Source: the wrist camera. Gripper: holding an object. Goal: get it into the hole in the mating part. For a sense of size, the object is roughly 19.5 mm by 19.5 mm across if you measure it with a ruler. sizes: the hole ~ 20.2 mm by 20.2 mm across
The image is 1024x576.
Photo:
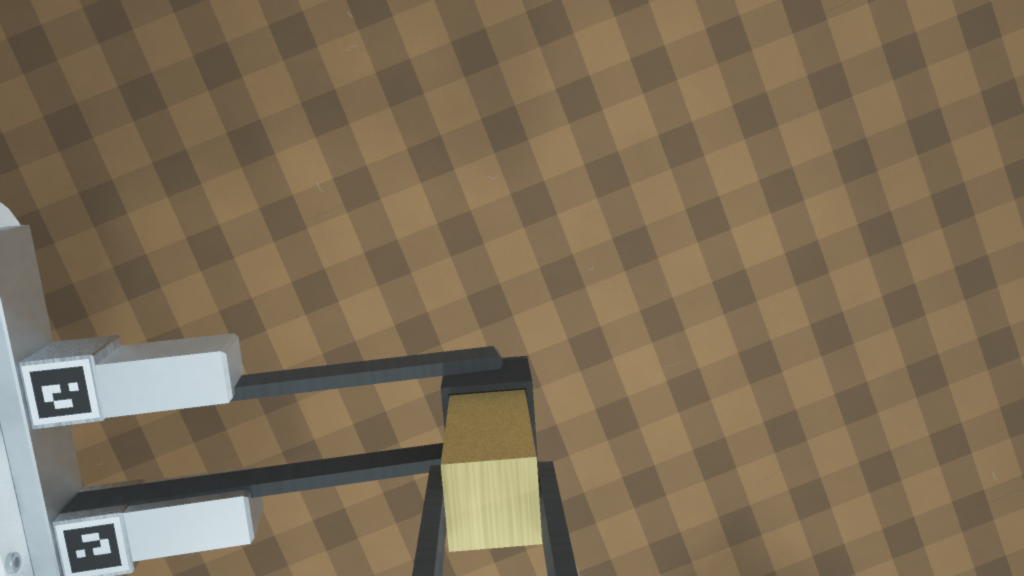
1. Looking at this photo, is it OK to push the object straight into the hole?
Yes. It's lined up and straight, so push it straight in.
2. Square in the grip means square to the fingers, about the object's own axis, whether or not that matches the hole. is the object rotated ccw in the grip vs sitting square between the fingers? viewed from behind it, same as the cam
yes
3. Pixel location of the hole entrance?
(490, 427)
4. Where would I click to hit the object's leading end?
(490, 428)
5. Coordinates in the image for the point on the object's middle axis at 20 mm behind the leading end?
(490, 460)
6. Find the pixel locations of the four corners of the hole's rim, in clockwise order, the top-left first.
(448, 394), (525, 388), (530, 460), (454, 466)
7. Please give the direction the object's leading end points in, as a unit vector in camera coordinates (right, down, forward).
[-0.04, -0.20, 0.98]
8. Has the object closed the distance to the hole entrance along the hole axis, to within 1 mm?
yes
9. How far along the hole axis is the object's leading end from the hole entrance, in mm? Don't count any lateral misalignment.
0.2 mm
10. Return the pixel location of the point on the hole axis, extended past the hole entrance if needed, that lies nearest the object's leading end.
(490, 427)
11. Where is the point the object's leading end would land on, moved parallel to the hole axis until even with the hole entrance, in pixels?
(490, 427)
